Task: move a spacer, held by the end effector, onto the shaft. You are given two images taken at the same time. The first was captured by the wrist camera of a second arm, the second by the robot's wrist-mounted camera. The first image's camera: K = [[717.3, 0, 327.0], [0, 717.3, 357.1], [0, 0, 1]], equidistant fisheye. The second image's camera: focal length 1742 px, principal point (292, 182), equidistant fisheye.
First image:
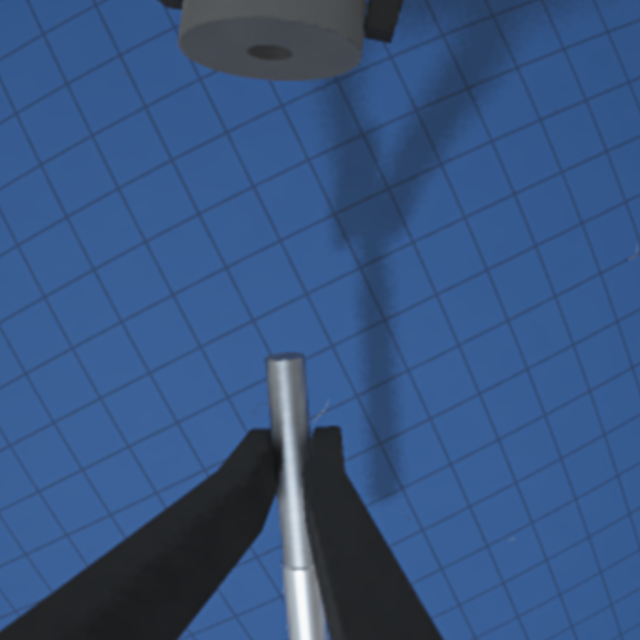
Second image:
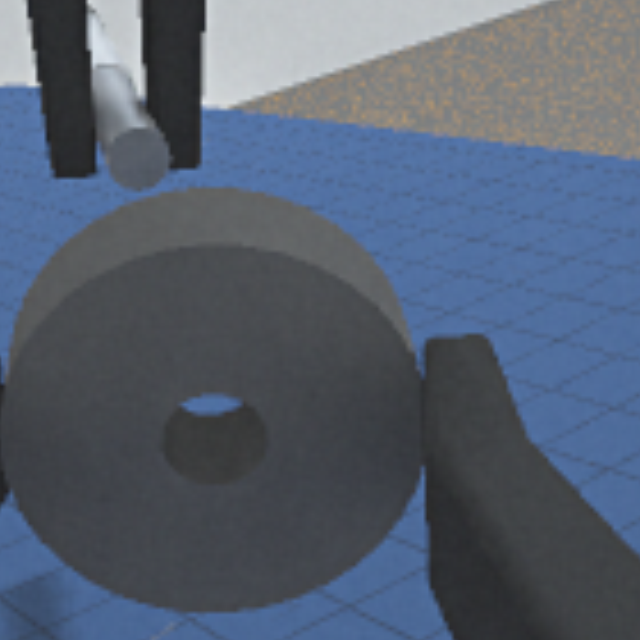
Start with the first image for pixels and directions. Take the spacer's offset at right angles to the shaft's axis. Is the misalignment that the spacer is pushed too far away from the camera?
Yes
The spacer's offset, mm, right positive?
1.2 mm
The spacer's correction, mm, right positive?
-1.2 mm
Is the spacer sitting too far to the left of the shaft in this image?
No
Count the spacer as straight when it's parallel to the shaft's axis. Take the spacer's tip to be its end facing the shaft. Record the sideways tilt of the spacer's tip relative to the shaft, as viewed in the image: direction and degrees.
Left, 8°
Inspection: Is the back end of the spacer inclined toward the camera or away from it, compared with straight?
The back end is inclined 8° away from the camera.
